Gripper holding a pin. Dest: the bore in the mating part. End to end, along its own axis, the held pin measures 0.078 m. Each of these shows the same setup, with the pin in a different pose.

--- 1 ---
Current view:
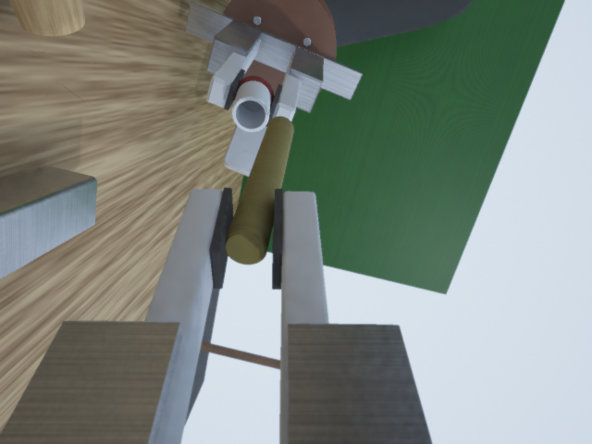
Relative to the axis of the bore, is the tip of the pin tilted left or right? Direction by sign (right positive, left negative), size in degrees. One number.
5.8
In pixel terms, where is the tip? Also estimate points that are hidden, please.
(280, 128)
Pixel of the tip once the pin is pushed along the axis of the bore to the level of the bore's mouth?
(281, 116)
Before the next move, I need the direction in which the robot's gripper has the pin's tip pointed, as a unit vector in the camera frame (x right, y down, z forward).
[0.08, -0.56, 0.83]

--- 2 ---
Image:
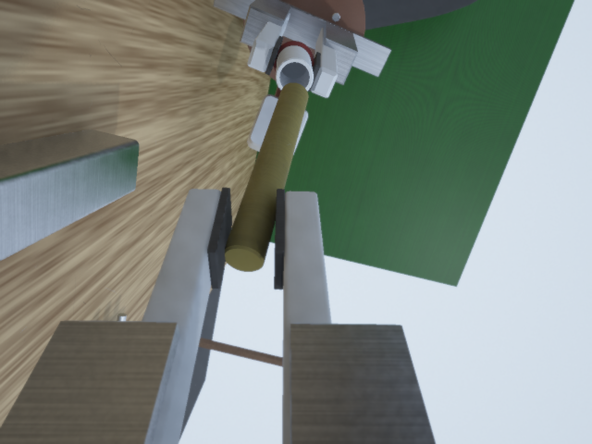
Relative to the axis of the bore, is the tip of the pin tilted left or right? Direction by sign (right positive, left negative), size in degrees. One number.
10.8
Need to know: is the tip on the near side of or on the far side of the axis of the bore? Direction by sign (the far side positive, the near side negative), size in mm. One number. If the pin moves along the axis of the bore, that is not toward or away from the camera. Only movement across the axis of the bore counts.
0
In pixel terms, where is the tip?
(294, 94)
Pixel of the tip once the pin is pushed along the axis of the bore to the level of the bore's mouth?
(293, 78)
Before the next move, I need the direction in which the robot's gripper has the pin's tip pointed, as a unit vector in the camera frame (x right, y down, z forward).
[0.16, -0.73, 0.67]

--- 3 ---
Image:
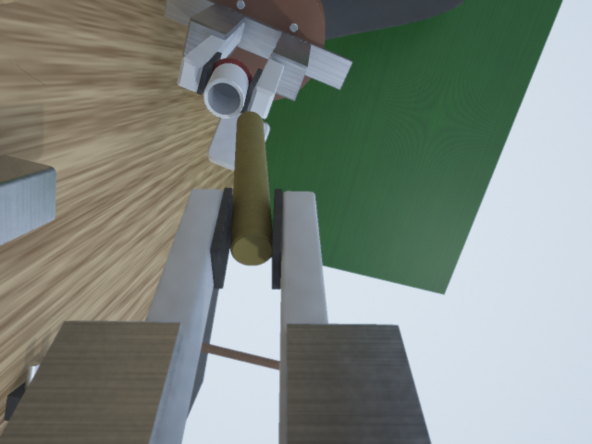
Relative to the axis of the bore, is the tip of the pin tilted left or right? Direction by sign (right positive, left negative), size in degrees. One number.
-4.2
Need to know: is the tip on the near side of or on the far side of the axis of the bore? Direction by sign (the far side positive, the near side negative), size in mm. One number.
6
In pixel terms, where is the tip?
(250, 123)
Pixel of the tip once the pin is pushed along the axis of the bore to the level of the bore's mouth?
(250, 121)
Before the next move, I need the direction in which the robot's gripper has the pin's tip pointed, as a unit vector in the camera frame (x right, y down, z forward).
[-0.10, -0.58, 0.81]

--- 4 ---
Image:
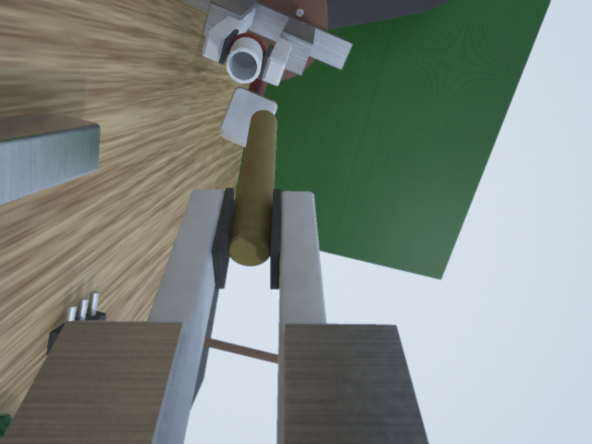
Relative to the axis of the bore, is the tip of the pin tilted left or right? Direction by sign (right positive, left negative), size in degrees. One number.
0.0
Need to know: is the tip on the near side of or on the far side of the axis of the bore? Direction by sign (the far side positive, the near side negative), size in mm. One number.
8
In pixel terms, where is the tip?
(263, 122)
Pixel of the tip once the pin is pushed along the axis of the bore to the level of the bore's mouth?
(267, 90)
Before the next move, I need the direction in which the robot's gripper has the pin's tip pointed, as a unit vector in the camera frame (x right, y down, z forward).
[-0.02, -0.59, 0.81]

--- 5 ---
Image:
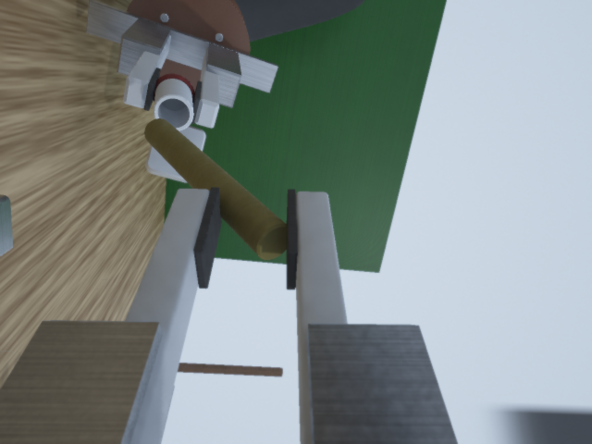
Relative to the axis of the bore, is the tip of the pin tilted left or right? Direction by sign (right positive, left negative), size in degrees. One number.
-22.1
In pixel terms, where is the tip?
(158, 131)
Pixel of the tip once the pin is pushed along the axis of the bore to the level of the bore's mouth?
(159, 113)
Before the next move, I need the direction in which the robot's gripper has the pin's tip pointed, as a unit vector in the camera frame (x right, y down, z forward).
[-0.59, -0.49, 0.64]

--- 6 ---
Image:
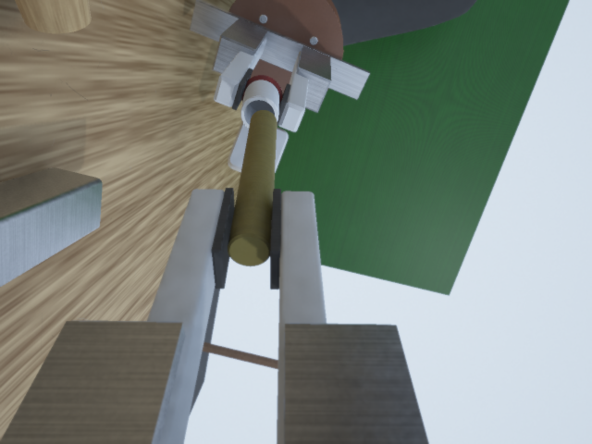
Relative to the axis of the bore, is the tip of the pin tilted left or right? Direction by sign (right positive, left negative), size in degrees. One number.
0.0
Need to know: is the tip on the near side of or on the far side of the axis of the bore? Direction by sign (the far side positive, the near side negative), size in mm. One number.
-1
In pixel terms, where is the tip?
(263, 122)
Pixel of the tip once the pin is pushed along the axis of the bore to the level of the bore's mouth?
(264, 114)
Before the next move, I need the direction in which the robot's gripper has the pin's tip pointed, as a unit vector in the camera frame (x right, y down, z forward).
[-0.02, -0.59, 0.81]

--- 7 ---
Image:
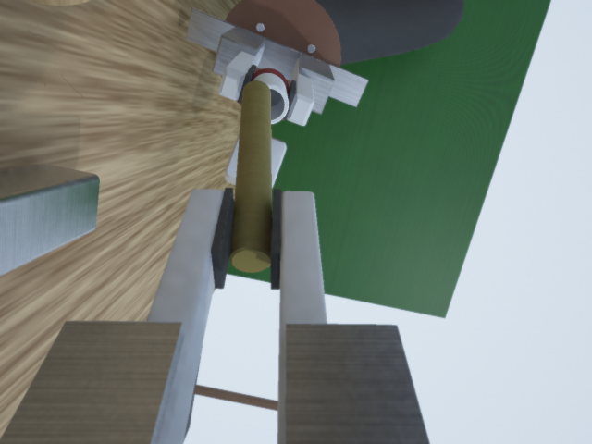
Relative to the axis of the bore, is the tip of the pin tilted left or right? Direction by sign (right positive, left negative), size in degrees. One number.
1.1
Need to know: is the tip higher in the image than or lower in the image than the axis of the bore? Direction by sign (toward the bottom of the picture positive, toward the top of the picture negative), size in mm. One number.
-6
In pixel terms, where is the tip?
(256, 92)
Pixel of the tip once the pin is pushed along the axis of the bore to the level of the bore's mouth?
(256, 90)
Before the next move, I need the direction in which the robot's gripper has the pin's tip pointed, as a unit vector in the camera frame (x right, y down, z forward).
[-0.05, -0.74, 0.67]

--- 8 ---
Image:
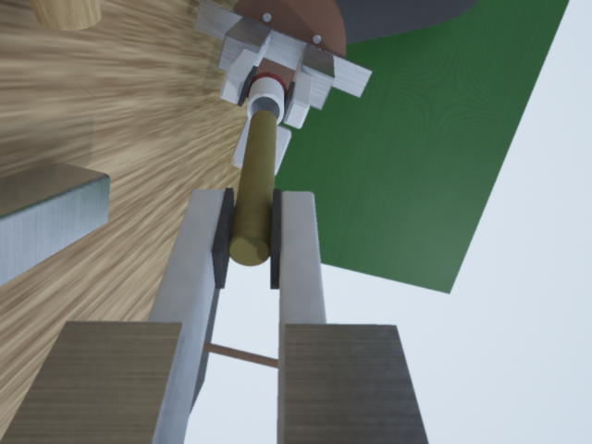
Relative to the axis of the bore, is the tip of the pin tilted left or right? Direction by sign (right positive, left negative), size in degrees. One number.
0.0
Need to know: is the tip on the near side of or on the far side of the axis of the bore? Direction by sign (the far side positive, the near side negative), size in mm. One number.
0
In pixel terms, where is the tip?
(263, 122)
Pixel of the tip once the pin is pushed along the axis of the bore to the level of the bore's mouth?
(265, 111)
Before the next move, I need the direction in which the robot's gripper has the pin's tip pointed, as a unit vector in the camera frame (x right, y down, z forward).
[-0.02, -0.59, 0.81]
